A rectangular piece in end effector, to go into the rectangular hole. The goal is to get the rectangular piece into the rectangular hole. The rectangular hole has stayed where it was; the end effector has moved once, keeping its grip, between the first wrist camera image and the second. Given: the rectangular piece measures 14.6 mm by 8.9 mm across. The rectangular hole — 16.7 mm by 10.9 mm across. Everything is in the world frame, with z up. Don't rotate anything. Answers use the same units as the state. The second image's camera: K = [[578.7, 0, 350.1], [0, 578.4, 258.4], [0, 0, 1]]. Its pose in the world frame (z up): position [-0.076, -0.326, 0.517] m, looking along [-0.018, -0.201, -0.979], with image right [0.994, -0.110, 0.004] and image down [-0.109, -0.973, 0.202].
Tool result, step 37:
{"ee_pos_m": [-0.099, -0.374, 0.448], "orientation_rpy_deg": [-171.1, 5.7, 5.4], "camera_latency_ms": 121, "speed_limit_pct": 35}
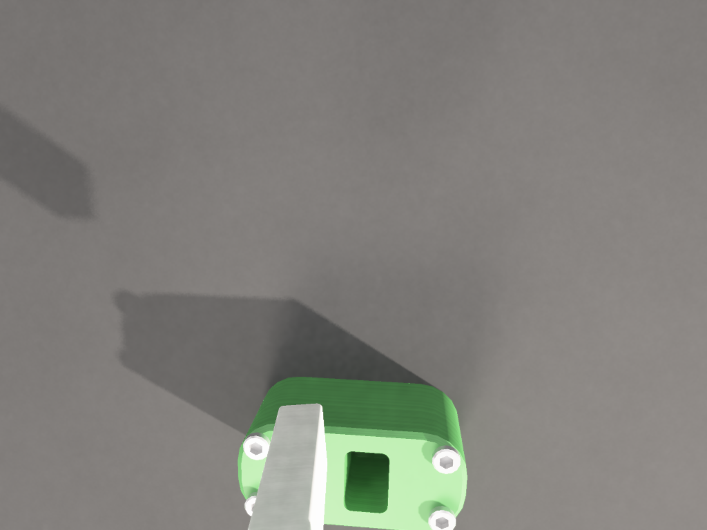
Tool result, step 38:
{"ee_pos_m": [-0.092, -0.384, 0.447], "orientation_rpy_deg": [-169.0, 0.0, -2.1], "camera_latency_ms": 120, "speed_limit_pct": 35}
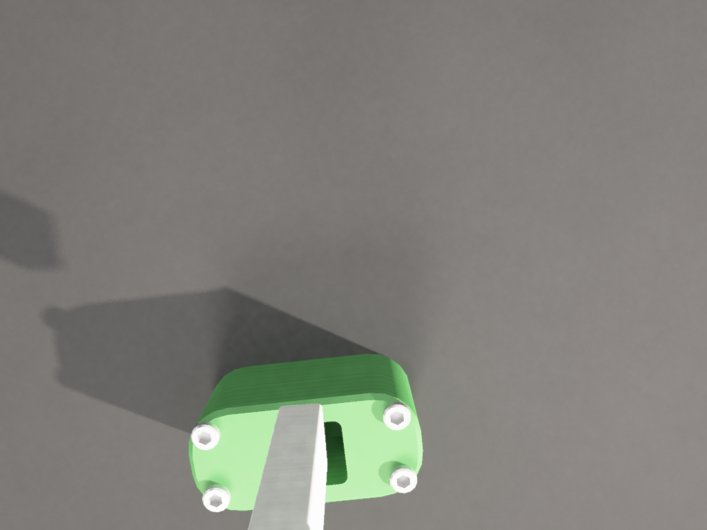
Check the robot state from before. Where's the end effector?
[-0.092, -0.384, 0.447]
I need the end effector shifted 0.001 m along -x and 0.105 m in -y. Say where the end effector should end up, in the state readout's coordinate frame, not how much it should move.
[-0.093, -0.489, 0.447]
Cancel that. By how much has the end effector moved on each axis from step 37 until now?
[0.007, -0.010, -0.001]
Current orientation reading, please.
[-169.0, 0.0, -2.1]
